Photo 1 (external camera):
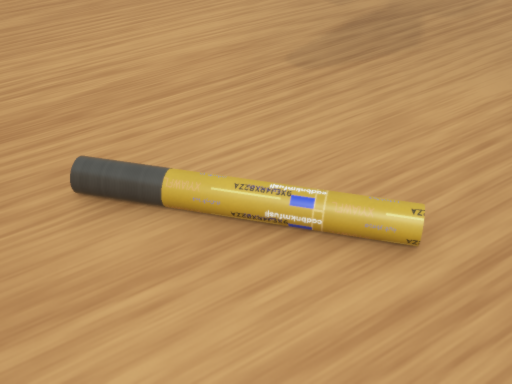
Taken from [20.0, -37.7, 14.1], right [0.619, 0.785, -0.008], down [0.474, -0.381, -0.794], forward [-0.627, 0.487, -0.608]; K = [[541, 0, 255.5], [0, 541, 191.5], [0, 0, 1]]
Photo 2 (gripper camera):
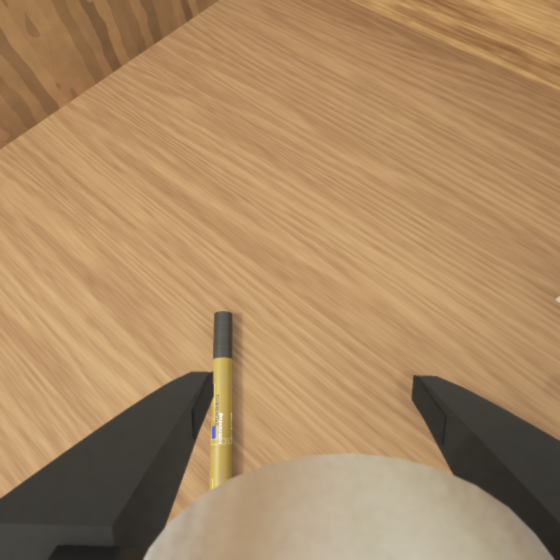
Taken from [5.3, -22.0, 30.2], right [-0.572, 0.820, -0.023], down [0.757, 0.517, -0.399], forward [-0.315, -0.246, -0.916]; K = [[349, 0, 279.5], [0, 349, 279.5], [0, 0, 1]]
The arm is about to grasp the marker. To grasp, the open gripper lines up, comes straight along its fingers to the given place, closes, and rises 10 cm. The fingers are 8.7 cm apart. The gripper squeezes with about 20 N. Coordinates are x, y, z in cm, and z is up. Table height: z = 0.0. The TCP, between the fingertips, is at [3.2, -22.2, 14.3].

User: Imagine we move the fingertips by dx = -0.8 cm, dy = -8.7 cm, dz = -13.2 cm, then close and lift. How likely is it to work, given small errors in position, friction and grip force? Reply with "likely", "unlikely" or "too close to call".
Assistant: likely

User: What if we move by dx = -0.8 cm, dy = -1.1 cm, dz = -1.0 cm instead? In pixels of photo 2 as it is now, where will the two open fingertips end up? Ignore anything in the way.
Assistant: [210, 359] and [392, 362]

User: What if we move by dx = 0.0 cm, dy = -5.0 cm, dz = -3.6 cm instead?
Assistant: [158, 339] and [310, 342]

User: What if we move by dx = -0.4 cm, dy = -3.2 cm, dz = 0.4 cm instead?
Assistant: [164, 333] and [355, 336]

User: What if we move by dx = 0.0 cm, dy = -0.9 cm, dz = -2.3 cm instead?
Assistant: [209, 379] and [381, 382]

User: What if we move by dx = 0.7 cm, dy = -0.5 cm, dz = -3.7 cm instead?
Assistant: [211, 397] and [374, 400]

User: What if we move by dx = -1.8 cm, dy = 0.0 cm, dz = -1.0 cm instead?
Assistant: [241, 354] and [422, 357]

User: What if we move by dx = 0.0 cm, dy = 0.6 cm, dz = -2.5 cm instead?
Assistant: [232, 396] and [406, 399]

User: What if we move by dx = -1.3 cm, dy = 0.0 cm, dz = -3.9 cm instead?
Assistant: [242, 372] and [400, 375]
